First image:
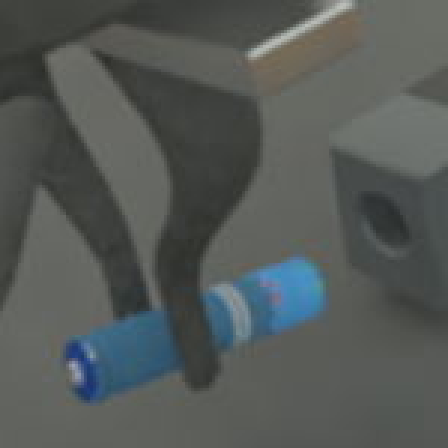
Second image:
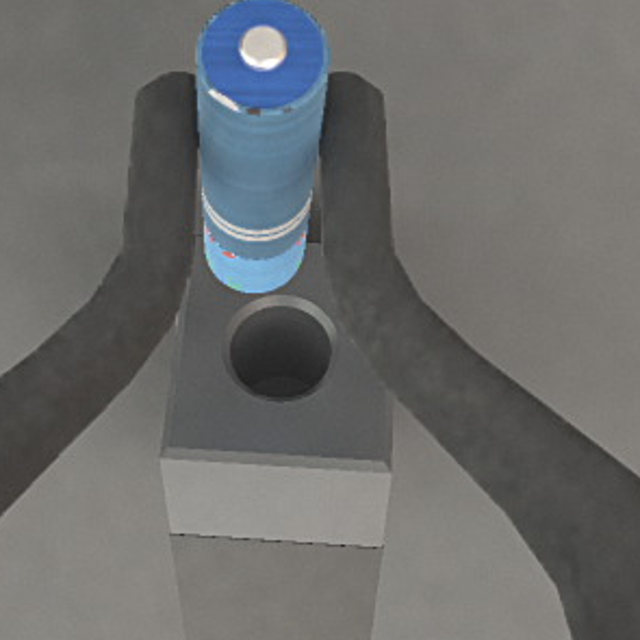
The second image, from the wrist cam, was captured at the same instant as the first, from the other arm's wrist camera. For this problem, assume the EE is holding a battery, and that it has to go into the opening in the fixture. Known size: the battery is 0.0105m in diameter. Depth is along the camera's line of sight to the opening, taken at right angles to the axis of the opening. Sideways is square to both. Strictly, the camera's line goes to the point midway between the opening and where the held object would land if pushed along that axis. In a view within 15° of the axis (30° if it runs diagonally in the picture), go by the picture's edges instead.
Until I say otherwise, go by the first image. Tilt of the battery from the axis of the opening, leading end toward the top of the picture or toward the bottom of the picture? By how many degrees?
Down, 11.6 degrees
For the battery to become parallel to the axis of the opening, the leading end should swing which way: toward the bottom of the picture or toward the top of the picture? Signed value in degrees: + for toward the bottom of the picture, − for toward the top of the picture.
-11.6
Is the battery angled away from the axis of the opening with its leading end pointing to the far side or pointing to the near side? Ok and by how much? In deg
Far side, 6.6 degrees
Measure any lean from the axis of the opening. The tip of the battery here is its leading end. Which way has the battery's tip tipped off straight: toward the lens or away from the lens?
Away from the lens, by 6.6°.
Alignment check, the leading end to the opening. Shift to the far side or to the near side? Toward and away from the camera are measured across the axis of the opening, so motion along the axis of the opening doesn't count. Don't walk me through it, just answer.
Far side
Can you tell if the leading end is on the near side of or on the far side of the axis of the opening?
Near side
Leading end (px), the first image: [305, 286]
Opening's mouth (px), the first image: [383, 224]
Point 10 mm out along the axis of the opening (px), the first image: [345, 250]
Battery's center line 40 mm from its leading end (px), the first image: [102, 363]
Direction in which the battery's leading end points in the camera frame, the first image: [0.72, -0.16, 0.68]
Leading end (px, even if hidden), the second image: [254, 245]
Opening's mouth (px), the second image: [280, 346]
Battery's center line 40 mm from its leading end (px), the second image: [261, 75]
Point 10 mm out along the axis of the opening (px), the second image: [280, 302]
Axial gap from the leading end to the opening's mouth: 22 mm
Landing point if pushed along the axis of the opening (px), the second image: [257, 350]
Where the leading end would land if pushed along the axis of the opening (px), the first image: [393, 225]
